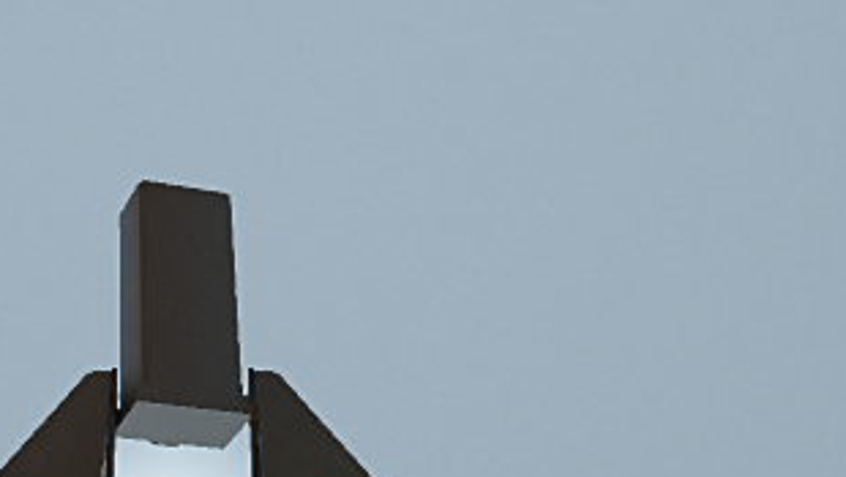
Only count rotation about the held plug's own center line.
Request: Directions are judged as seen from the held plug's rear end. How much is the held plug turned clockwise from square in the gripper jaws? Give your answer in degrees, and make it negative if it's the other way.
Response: +19
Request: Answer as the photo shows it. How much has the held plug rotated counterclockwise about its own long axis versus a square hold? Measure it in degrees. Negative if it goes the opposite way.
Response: -19
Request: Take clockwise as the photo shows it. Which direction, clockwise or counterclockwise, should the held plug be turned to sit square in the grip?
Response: counterclockwise
